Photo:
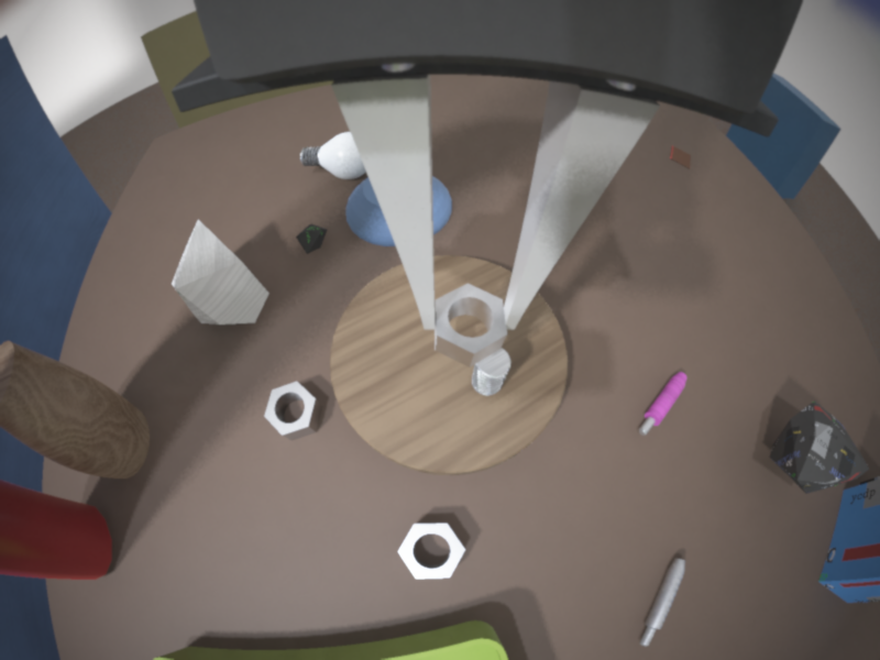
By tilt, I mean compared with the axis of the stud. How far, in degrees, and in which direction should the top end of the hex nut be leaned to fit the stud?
3° to the left

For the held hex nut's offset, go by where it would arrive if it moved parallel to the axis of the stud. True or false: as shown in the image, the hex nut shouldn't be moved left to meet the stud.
True

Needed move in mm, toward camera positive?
1 mm

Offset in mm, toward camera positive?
-1 mm

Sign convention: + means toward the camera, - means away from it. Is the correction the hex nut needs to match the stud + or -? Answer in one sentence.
The correction is +.
